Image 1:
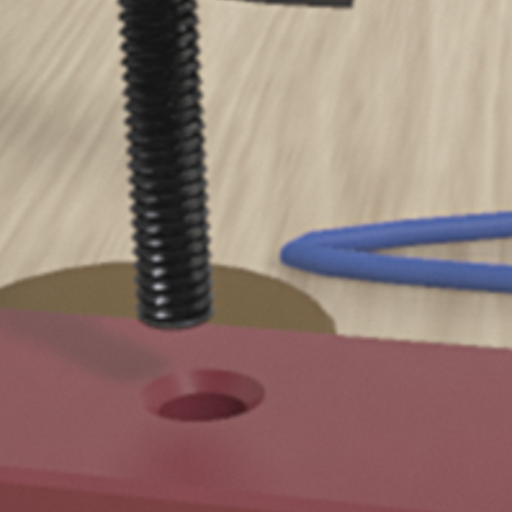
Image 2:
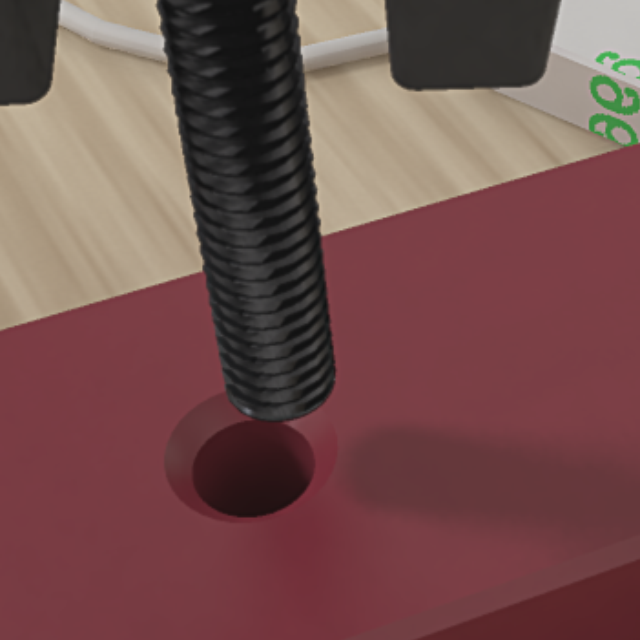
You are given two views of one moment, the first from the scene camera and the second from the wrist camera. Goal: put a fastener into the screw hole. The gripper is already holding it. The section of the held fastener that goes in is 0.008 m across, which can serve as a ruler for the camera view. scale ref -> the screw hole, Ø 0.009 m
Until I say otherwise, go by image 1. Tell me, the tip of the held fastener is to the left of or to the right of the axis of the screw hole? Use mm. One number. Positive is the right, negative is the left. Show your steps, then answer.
Tip at (175, 316), screw hole at (201, 395)
Gap along the axis ≈ 7.8 mm
Pushed straight in, it lands at (179, 387)
Its miss has a component of 21.5 px to the left
Scale that way ≈ 10.03 px/mm
Offset = 21.5 / 10.03 = 2.1 mm
Answer: -2.1

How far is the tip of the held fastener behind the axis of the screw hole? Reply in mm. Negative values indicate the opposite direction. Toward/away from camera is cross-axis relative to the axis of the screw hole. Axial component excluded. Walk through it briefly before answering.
Image 1: tip at (175, 316), screw hole at (201, 395)
Image 2: tip at (281, 381), screw hole at (251, 452)
Let g be the gap along the axis, d the offset away from image 1's camera, and s the offset to the right in image 1
s ≈ -2.1 mm
In image 1 it looks 7.9 mm out along the axis: 0.91 g + 0.41 d = 7.9
In image 2 it looks 4.4 mm out along the axis: 0.64 g - 0.68 d - 0.37 s = 4.4
Solving: g = 7.8 mm, d = 2.0 mm
Answer: 2.0
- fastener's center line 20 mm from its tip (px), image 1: (164, 124)
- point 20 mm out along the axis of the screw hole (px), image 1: (191, 206)
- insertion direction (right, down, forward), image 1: [0.08, 0.94, 0.32]
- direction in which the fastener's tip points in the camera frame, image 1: [0.08, 0.94, 0.32]
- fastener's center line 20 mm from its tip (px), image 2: (250, 168)
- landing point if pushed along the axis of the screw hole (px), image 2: (291, 452)

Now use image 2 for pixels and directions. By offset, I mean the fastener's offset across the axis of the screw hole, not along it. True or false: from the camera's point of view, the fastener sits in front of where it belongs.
True

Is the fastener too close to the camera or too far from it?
Too close
